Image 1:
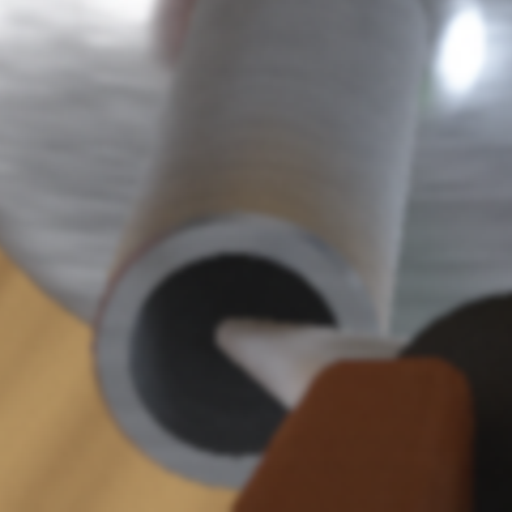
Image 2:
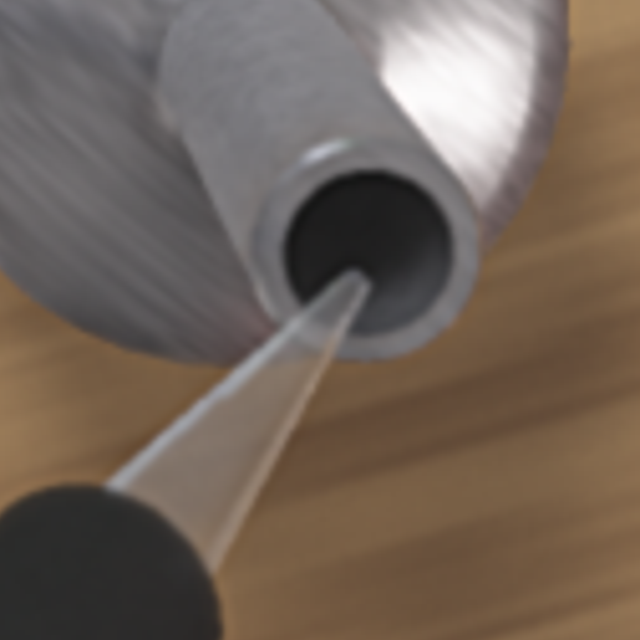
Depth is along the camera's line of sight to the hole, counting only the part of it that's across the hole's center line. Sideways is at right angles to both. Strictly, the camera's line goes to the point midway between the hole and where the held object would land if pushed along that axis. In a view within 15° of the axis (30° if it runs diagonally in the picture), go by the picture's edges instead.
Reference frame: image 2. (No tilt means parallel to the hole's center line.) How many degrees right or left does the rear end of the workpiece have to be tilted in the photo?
20° right.
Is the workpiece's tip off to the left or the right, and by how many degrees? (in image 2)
The right, 20°
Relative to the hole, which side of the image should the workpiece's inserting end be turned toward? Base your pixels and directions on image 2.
Left
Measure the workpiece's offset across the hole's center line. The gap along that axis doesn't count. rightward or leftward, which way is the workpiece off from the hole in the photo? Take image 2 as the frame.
leftward
